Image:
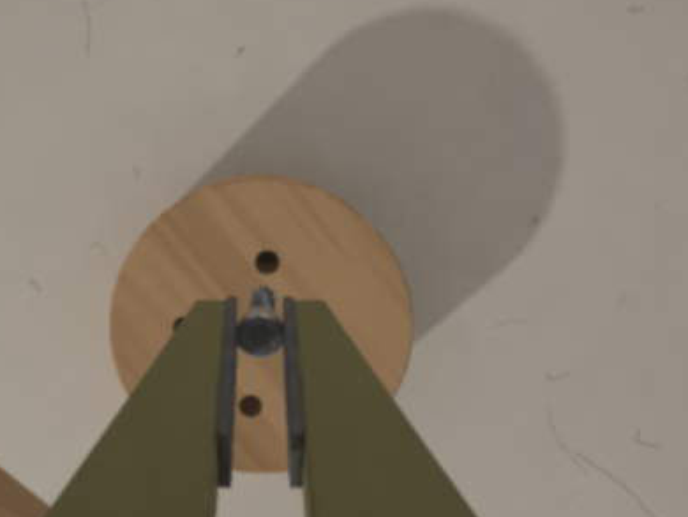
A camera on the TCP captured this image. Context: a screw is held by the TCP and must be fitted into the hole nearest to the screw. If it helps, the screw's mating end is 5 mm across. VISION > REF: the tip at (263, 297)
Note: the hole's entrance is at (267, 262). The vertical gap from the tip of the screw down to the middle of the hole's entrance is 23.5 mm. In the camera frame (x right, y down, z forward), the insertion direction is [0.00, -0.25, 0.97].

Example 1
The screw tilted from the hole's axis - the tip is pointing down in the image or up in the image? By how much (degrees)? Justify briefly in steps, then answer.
Tip at (263, 297)
20 mm back along its center line: (260, 324)
If it were straight, that would be at (264, 320)
The difference has a component of 4.6 px down in the image
At about 5.67 px/mm, that's 4.6 / 5.67 = 0.8 mm
Its back end leans asin(0.8 / 20) = 2° that way, so its tip points up in the image
Answer: 2° up
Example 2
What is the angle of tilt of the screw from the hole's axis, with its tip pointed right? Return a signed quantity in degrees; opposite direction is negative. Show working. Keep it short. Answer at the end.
Tip at (263, 297)
20 mm back along its center line: (260, 324)
If it were straight, that would be at (264, 320)
The difference has a component of 3.4 px left
At about 5.82 px/mm, that's 3.4 / 5.82 = 0.6 mm
Its back end leans asin(0.6 / 20) = 2° that way, so its tip points right
Answer: 2
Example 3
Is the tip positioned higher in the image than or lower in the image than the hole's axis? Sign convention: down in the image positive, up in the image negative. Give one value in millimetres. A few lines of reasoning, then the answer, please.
Tip at (263, 297), hole at (267, 262)
Gap along the axis ≈ 23.5 mm
Pushed straight in, it lands at (263, 277)
Its miss has a component of 15.0 px down in the image
Scale that way ≈ 4.34 px/mm
Offset = 15.0 / 4.34 = 3.5 mm
Answer: 3.5
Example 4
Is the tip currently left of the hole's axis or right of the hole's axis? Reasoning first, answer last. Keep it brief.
Tip at (263, 297), hole at (267, 262)
Gap along the axis ≈ 23.5 mm
Pushed straight in, it lands at (263, 277)
Its miss has a component of 4.1 px left
Scale that way ≈ 4.38 px/mm
Offset = 4.1 / 4.38 = 0.9 mm
Answer: left
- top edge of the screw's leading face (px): (263, 285)
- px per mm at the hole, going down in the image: 4.4
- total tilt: 3°
